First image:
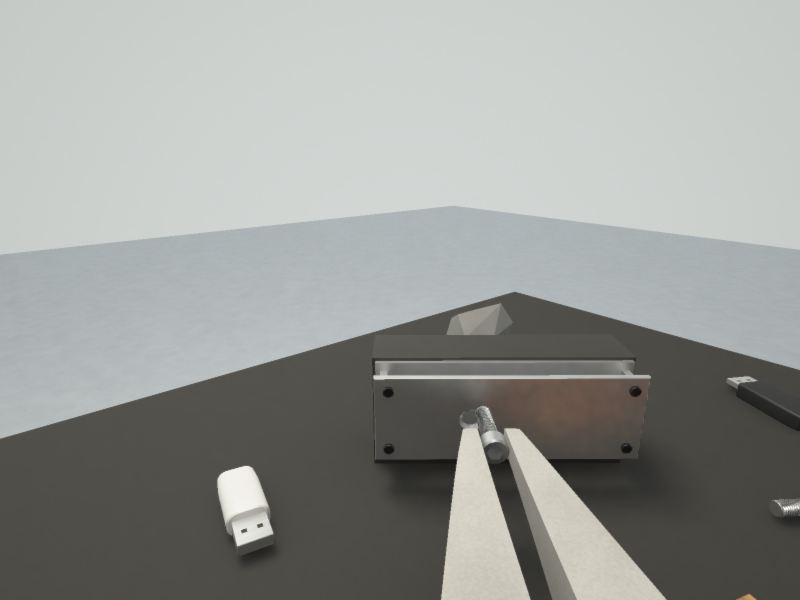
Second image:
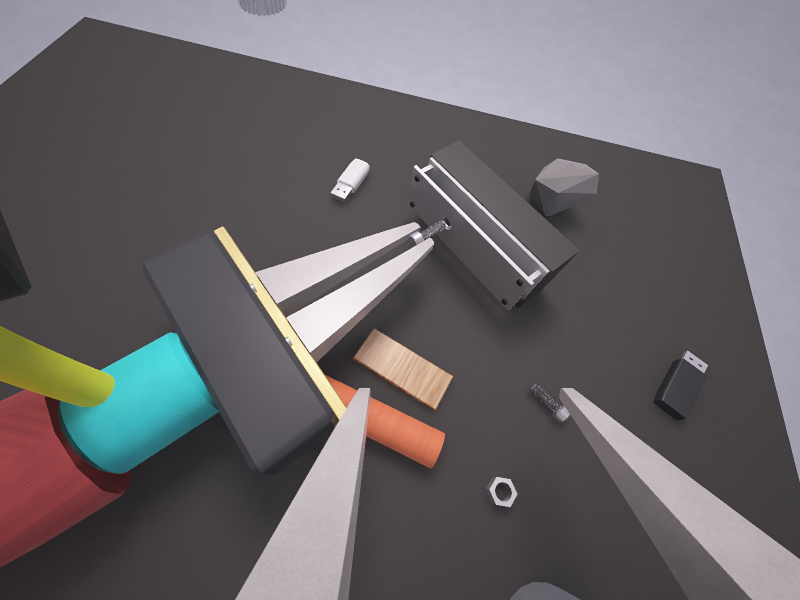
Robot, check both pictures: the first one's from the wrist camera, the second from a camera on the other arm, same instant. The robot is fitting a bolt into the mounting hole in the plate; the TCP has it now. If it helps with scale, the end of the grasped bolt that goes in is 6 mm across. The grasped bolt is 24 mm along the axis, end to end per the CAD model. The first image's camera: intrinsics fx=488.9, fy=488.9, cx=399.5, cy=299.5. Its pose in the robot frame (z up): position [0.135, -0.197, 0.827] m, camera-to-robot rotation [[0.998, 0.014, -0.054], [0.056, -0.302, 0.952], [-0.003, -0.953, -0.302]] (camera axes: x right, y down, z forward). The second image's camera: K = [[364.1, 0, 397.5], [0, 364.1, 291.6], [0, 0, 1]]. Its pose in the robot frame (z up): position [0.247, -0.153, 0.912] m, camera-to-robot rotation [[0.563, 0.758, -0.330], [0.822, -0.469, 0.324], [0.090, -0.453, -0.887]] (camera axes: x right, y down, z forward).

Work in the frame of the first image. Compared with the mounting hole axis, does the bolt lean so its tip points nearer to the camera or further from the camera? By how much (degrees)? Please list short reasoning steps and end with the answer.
Tip at (482, 413)
20 mm back along its center line: (492, 445)
If it were straight, that would be at (492, 445)
The difference has a component of 0.0 px further from the camera
At about 2.63 px/mm, that's 0.0 / 2.63 = 0.0 mm
Its rear end leans asin(0.0 / 20) = 0° that way
So: 0 degrees
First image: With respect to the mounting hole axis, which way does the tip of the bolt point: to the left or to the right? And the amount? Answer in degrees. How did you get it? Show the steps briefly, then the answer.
Tip at (482, 413)
20 mm back along its center line: (492, 445)
If it were straight, that would be at (492, 445)
The difference has a component of 0.0 px to the left
At about 3.08 px/mm, that's 0.0 / 3.08 = 0.0 mm
Its rear end leans asin(0.0 / 20) = 0° that way
So: 0 degrees
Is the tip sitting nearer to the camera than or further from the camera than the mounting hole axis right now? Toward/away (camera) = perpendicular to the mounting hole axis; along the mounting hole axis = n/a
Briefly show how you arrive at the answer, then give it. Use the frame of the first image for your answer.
The first image: tip at (482, 413), mounting hole at (471, 419)
The second image: tip at (442, 224), mounting hole at (445, 223)
Let g be the gap along the axis, d the offset away from the first image's camera, and s the offset to the right in the first image
s ≈ 4.8 mm
In the first image it looks -1.4 mm out along the axis: 0.53 g + 0.85 d - 0.02 s = -1.4
In the second image it looks 1.9 mm out along the axis: 0.85 g + 0.4 d - 0.35 s = 1.9
Solving: g = 7.0 mm, d = -5.9 mm
So: nearer
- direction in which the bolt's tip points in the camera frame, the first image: [0.00, -0.30, 0.95]
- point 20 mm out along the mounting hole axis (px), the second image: (422, 237)
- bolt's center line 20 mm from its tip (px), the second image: (418, 239)
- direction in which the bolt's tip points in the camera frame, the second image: [0.79, -0.51, 0.34]
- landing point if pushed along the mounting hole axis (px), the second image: (451, 219)
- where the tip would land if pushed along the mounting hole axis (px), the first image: (479, 403)
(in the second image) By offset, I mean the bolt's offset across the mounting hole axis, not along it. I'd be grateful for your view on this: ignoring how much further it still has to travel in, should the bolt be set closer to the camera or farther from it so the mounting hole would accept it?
farther
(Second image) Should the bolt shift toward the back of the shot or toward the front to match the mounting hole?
Toward the back
